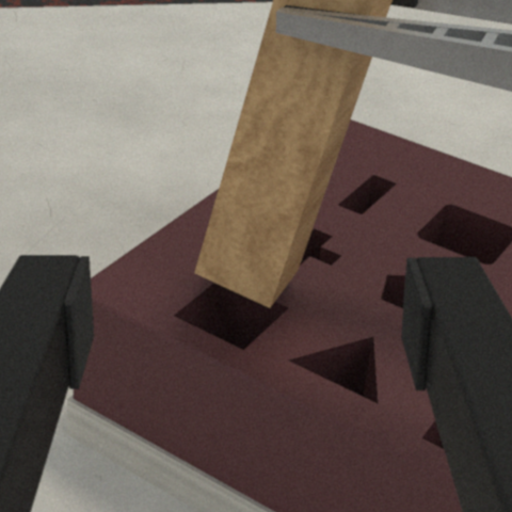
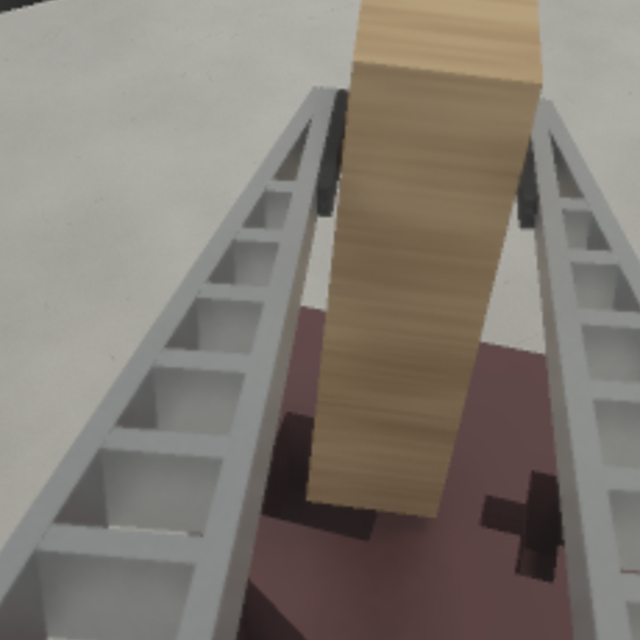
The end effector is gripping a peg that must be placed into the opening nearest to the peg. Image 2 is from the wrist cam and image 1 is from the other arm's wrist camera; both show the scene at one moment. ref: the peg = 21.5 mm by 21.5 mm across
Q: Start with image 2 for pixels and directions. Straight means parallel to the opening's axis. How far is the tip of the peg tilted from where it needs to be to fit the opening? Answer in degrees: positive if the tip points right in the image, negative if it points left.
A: -5.0°
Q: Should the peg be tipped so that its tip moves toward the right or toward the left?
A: Its tip should move toward the right.
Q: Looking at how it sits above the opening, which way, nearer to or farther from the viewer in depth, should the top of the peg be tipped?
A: Away from the viewer
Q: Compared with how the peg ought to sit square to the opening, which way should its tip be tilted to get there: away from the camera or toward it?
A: Toward it
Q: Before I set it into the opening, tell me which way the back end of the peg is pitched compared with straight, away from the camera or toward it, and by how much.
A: Toward the camera by 9.5°
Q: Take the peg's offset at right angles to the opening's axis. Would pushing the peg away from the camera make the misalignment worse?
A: No
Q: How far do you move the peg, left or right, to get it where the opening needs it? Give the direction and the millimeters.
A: 8.9 mm left
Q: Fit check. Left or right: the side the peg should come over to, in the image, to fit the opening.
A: Left
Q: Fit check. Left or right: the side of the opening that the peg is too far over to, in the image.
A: Right
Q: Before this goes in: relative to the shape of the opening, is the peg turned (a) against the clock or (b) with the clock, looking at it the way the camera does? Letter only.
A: a
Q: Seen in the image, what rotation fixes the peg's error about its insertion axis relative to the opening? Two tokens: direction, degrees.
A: clockwise 10.8
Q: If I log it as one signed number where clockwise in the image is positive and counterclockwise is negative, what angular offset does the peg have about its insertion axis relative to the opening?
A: -10.8°
